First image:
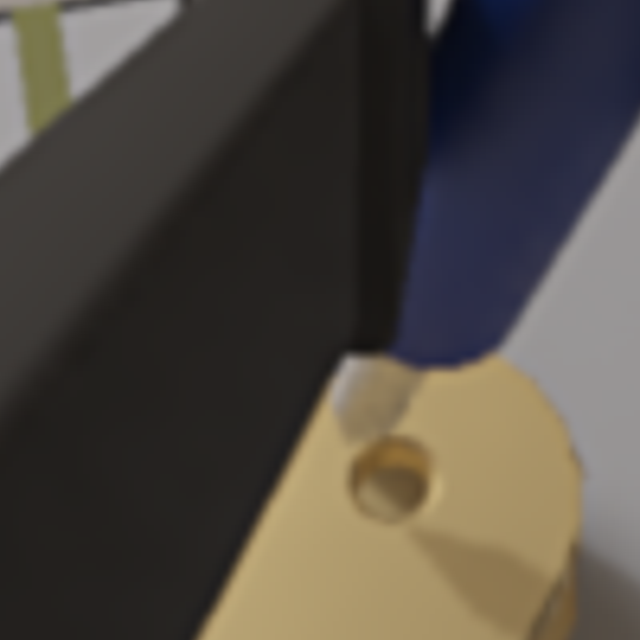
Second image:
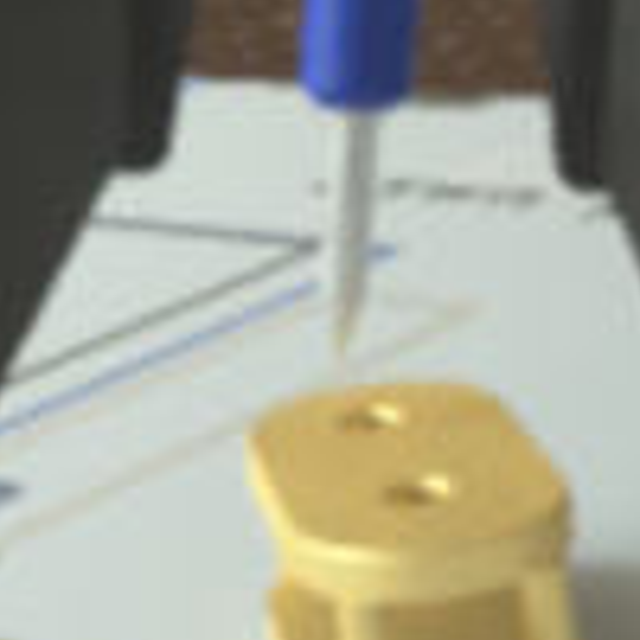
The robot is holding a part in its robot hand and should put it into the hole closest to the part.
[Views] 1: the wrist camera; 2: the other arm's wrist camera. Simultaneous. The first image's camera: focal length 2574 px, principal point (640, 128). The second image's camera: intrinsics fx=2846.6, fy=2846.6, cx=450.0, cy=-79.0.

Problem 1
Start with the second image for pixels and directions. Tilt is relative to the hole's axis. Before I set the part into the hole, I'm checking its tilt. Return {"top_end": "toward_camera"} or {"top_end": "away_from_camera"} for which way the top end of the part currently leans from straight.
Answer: {"top_end": "away_from_camera"}
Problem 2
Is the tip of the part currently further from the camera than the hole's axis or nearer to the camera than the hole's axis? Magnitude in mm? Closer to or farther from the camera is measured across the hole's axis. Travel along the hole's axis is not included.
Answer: 2 mm nearer
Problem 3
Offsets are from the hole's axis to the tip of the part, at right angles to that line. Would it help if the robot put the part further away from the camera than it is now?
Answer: Yes
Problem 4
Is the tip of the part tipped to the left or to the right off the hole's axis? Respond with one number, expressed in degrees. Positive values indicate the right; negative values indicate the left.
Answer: -11
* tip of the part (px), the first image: (348, 441)
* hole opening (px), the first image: (394, 479)
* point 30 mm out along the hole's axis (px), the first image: (376, 325)
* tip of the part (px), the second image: (337, 359)
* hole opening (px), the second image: (368, 419)
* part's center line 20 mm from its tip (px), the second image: (350, 182)
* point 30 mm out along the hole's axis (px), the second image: (336, 164)
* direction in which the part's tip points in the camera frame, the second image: [-0.07, 1.00, 0.01]
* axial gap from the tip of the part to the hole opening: 8 mm
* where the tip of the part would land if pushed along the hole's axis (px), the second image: (346, 427)
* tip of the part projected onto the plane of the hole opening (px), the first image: (354, 478)
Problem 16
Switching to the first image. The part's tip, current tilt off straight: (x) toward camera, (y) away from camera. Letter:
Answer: y
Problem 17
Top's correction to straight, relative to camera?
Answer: 3° away from the camera.
